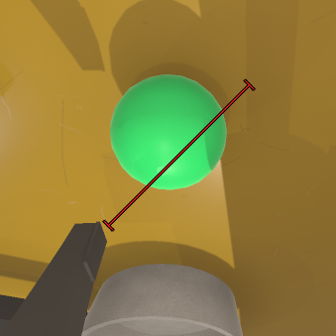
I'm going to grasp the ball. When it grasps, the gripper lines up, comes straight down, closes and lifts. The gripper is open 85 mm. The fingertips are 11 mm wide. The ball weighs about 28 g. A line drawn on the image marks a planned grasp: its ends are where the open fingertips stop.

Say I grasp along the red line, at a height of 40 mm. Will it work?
No.
